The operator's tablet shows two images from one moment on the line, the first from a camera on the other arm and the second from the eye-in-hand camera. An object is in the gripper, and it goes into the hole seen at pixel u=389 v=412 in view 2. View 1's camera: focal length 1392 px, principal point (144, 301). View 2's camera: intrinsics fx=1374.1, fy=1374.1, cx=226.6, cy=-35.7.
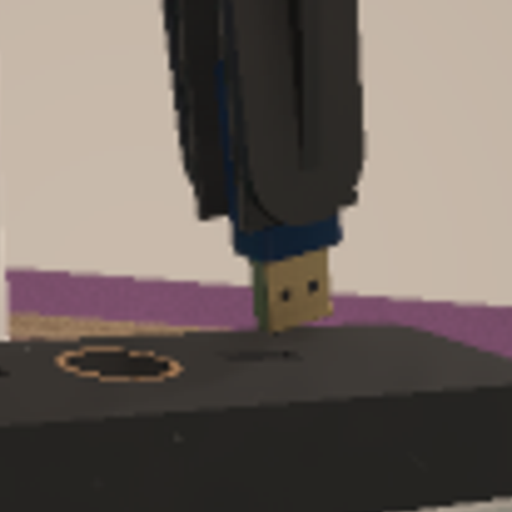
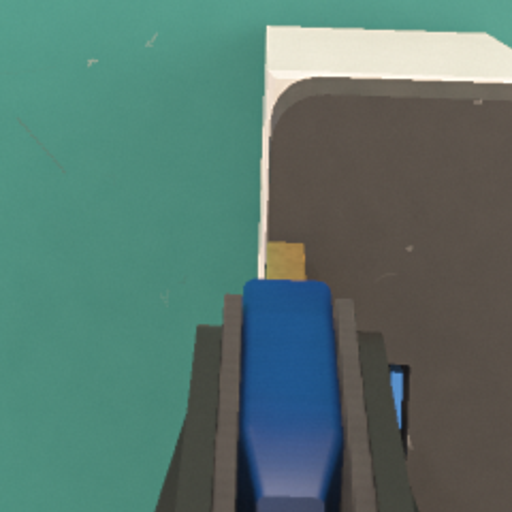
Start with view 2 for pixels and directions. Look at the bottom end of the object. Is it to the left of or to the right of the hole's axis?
Left
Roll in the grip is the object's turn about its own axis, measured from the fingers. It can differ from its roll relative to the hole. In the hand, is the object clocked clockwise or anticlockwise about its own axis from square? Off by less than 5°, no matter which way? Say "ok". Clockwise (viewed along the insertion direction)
ok
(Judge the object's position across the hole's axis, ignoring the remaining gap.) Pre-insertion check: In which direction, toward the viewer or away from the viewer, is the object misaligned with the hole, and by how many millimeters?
Toward the viewer, 18 mm
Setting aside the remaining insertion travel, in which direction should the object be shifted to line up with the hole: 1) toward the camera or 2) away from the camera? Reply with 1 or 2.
2
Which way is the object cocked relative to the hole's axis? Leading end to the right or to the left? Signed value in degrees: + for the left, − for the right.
-2
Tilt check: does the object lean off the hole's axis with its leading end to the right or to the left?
Right
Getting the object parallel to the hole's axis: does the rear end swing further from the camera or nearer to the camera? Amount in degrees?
12° nearer
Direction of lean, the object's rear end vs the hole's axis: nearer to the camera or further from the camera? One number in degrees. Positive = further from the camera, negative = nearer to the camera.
12
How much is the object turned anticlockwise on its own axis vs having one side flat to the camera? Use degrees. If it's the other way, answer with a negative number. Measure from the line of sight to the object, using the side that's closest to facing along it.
-3
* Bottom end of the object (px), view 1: (294, 322)
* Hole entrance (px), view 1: (259, 355)
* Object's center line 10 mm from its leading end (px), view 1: (289, 261)
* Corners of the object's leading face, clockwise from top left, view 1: (255, 328), (316, 309), (333, 315), (271, 335)
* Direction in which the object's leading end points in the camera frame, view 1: [0.12, 0.95, 0.29]
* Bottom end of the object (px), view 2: (283, 286)
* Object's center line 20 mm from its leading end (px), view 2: (285, 376)
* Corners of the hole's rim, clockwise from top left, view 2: (371, 363), (410, 364), (406, 462), (367, 460)
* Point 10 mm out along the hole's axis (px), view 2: (397, 444)
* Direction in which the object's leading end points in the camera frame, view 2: [0.03, -0.27, 0.96]
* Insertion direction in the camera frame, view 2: [0.03, -0.05, 1.00]
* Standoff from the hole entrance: 1 mm
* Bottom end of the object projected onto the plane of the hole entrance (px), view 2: (283, 282)
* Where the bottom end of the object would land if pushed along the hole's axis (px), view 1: (293, 330)
